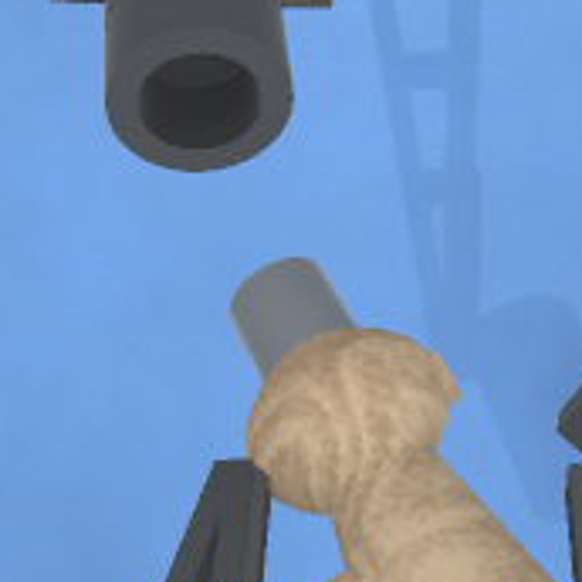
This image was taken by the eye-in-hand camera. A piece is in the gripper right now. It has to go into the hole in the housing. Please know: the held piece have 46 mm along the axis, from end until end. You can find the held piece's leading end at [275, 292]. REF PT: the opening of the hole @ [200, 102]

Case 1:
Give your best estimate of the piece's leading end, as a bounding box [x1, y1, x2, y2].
[229, 257, 320, 326]

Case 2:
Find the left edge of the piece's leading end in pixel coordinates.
[229, 311]

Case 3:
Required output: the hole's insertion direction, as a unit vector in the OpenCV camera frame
[-0.14, -0.62, 0.77]

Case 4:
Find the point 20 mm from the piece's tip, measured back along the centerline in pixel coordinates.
[363, 448]

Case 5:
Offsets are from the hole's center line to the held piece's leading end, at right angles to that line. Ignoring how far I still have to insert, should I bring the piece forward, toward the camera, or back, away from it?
I should bring it forward.

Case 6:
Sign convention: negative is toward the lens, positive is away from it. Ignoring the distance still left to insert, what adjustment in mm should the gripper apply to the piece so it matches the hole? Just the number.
-24

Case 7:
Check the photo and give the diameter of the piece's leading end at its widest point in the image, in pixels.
100

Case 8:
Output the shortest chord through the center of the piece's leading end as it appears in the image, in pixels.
54

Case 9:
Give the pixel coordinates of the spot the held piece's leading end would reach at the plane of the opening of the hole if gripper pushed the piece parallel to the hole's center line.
[272, 271]

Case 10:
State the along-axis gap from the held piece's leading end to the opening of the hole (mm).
3

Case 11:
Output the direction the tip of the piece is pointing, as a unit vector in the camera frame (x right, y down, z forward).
[-0.46, -0.65, 0.61]

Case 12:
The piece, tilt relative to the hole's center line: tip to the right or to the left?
Left

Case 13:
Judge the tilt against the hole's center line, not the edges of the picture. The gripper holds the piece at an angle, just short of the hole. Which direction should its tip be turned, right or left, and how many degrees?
Right, 19 degrees

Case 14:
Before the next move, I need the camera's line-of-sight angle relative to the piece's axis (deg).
58

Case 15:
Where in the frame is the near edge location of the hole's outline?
[194, 53]

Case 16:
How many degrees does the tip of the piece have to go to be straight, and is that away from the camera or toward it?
8°, away from the camera

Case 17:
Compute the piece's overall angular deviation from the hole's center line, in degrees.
21
